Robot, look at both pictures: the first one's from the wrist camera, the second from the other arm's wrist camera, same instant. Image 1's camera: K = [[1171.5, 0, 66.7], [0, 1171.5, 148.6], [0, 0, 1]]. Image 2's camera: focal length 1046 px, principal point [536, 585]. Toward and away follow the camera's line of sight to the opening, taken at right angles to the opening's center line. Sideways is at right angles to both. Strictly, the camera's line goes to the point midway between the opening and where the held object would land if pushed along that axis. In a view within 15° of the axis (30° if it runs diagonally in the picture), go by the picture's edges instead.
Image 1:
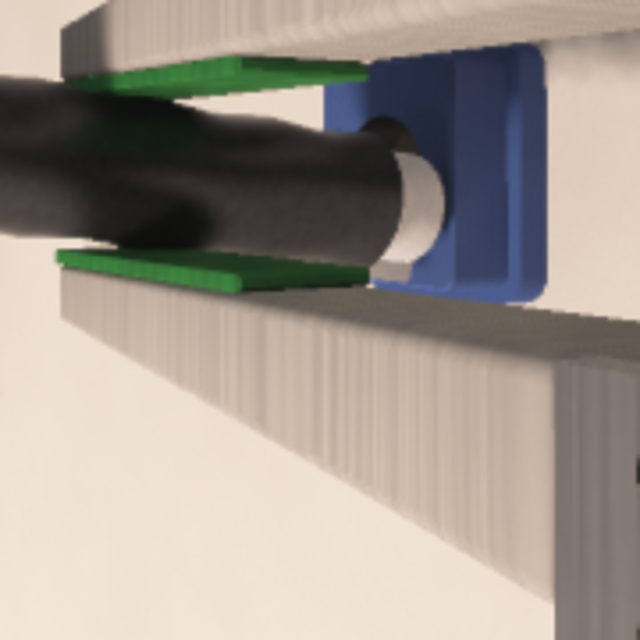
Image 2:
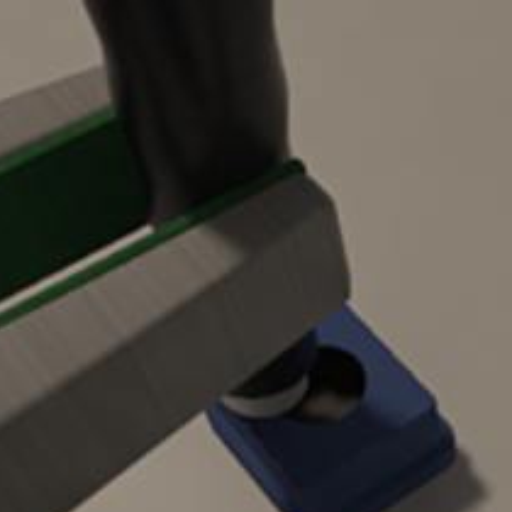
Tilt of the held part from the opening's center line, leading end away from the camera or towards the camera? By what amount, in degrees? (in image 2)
5.5° away

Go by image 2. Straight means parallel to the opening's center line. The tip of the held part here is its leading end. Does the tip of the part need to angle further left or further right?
Further right
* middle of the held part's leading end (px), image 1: [407, 209]
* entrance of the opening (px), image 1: [382, 172]
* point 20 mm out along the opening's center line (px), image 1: [250, 171]
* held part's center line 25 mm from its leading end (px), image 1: [229, 185]
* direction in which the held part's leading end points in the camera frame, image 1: [0.91, 0.13, 0.39]
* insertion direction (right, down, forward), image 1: [0.90, 0.01, 0.44]
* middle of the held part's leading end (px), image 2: [261, 379]
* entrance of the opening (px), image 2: [317, 383]
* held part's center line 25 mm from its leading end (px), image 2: [236, 260]
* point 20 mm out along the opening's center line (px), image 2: [288, 285]
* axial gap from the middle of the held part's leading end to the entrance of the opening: 1.5 mm
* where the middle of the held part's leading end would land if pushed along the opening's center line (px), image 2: [263, 386]
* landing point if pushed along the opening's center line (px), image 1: [417, 209]

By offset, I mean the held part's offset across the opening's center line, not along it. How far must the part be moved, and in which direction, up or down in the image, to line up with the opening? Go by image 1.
4.6 mm up

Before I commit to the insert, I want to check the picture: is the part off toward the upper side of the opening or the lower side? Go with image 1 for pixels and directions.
It's off toward the lower side in the picture.

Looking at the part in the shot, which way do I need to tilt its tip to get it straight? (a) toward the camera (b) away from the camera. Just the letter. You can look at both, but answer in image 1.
b

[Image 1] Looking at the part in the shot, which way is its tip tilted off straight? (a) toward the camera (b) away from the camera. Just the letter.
a
